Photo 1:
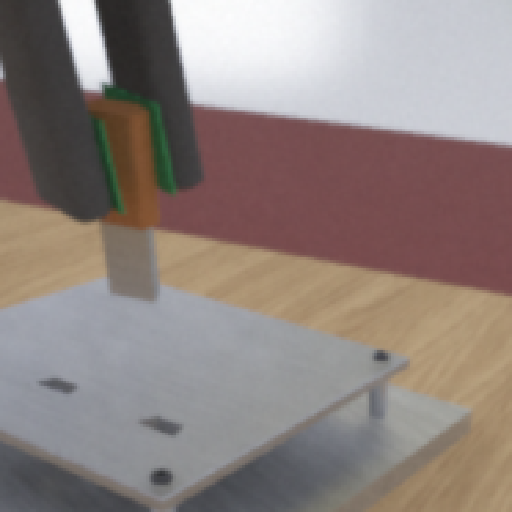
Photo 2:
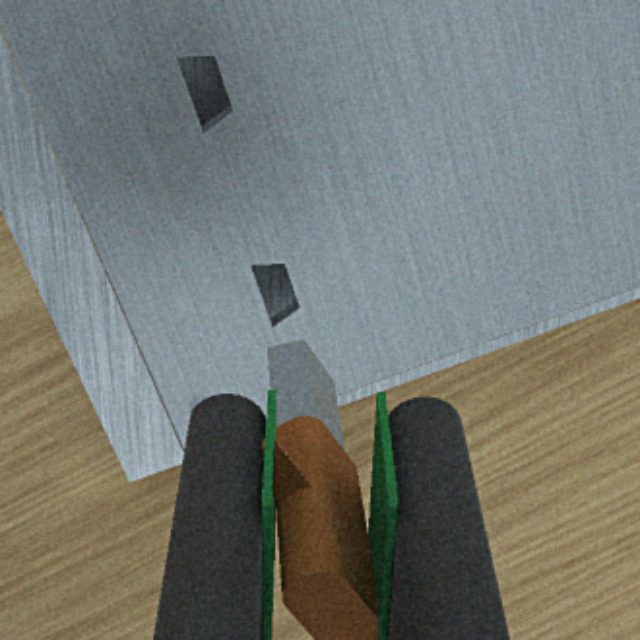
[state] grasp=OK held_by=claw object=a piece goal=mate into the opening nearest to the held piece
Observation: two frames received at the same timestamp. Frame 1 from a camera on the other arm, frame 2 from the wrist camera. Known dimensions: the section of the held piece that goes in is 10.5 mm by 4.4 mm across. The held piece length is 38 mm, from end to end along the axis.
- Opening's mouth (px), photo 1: (162, 425)
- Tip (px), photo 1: (138, 293)
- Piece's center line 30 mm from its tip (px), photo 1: (119, 149)
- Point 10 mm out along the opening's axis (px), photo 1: (160, 383)
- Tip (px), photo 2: (304, 367)
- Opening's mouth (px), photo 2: (277, 291)
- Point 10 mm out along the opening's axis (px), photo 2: (288, 322)
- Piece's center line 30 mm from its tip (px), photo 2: (326, 551)
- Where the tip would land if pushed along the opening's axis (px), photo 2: (267, 268)
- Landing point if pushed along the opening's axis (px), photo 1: (147, 420)

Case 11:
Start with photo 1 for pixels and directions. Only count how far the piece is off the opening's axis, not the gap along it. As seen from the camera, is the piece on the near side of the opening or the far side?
far

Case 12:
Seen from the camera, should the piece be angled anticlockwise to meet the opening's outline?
No

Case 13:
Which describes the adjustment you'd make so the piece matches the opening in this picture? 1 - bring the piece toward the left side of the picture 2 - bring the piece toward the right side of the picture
2

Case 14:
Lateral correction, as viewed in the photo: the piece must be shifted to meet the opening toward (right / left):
Right

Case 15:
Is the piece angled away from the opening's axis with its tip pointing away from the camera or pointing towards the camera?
Away

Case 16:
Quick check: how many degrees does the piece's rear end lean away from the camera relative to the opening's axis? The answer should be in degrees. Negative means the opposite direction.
-9
